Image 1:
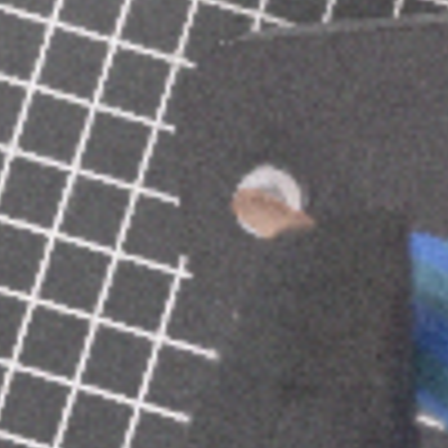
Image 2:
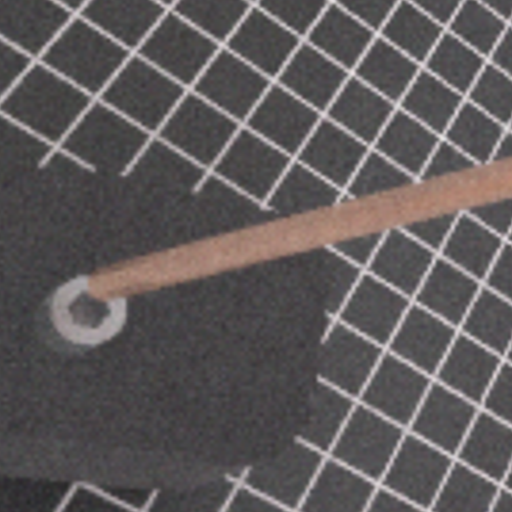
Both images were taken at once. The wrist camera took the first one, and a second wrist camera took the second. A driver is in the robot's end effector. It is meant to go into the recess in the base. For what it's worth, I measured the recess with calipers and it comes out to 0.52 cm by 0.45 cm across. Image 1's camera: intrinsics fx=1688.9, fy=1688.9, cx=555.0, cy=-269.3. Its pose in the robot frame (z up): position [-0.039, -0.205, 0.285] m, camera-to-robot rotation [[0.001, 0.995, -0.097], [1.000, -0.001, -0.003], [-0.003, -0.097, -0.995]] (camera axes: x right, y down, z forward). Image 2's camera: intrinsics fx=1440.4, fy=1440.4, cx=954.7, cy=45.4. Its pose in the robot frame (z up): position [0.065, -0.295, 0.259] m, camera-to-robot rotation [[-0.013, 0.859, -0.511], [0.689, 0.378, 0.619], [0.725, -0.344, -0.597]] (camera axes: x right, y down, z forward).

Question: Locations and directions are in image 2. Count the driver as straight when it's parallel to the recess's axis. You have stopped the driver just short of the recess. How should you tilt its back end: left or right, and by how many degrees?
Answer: Left, 20°
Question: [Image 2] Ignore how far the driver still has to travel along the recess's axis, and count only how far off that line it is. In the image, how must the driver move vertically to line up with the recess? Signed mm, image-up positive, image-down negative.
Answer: -1.1 mm
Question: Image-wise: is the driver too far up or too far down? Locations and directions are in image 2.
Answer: Too far up
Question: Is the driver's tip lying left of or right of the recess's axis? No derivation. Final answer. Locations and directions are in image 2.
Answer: Left
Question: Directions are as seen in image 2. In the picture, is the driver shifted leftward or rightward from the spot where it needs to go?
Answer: It's shifted leftward.
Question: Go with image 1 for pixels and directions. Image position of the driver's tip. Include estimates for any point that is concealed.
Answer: (247, 203)
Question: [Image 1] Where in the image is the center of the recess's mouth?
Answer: (267, 202)
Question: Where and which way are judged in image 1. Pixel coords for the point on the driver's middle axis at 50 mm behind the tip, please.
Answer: (333, 255)
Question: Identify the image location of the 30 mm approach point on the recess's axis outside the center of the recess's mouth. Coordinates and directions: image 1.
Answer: (222, 249)
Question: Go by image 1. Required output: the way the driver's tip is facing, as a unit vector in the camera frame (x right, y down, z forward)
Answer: [-0.34, 0.15, 0.93]
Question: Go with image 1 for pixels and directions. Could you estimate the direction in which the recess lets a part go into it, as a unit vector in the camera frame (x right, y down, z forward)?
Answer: [0.00, 0.10, 1.00]
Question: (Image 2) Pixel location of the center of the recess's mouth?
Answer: (89, 309)
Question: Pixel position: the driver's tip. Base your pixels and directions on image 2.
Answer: (100, 285)
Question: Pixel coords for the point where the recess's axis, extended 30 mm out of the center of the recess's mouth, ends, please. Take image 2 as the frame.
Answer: (184, 249)
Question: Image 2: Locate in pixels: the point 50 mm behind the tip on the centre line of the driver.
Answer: (420, 201)
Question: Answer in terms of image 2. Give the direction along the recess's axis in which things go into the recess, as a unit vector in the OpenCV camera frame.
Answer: [-0.72, 0.34, 0.60]
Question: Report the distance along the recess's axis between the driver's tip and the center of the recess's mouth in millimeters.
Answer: 6.9 mm
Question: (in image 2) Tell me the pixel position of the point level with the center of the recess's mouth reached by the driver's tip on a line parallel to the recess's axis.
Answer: (80, 298)
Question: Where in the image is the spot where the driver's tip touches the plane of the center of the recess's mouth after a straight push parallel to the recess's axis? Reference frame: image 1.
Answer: (257, 194)
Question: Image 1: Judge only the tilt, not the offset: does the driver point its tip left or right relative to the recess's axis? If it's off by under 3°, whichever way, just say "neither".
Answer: Left
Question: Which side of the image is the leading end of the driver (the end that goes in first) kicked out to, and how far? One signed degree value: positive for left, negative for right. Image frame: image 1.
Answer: 20°
